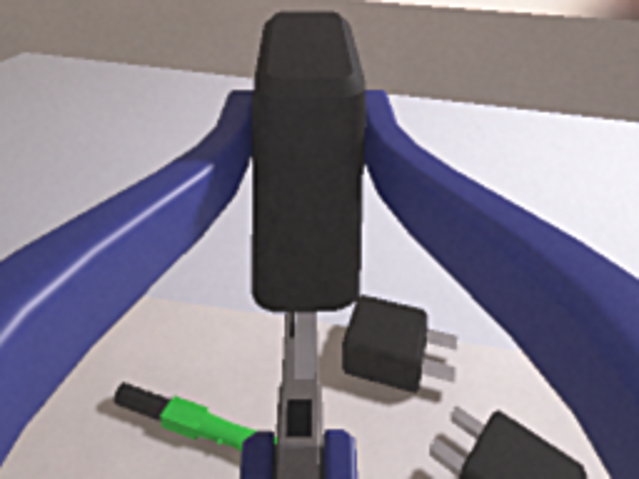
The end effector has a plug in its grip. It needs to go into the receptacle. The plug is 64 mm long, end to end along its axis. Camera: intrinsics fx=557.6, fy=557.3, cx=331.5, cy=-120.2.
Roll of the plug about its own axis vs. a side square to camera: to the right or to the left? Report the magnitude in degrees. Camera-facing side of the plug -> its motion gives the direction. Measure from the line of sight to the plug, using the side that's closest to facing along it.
right, 1.4°
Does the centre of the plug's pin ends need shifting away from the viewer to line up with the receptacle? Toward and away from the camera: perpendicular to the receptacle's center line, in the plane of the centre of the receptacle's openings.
no
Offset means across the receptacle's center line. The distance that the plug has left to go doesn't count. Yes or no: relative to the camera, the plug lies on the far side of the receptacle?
Yes
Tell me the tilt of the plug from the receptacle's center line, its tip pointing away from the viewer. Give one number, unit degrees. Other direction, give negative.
1.8
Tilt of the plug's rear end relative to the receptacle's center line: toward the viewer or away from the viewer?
toward
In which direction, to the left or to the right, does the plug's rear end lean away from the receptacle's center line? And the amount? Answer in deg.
right, 0.3°
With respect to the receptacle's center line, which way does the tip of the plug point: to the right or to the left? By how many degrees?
left, 0.3°
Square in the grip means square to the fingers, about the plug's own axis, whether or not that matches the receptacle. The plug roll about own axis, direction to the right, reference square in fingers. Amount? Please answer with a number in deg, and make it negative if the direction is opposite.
1.3
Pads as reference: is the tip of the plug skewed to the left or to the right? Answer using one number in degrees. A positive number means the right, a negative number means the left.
-0.3
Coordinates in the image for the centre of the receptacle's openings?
x=300, y=366
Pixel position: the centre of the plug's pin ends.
x=303, y=319
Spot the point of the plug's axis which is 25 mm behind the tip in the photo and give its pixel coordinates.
x=305, y=213
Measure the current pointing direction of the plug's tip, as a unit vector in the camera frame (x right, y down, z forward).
[-0.02, 1.00, 0.08]
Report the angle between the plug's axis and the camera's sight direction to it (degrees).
47.0°
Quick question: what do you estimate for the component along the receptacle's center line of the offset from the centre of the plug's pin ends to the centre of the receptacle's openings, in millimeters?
8.0 mm
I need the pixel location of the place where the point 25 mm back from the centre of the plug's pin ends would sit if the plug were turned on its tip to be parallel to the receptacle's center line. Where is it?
x=305, y=211
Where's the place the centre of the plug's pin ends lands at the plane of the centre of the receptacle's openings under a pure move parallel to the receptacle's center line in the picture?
x=303, y=353
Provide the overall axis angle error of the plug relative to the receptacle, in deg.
1.8°
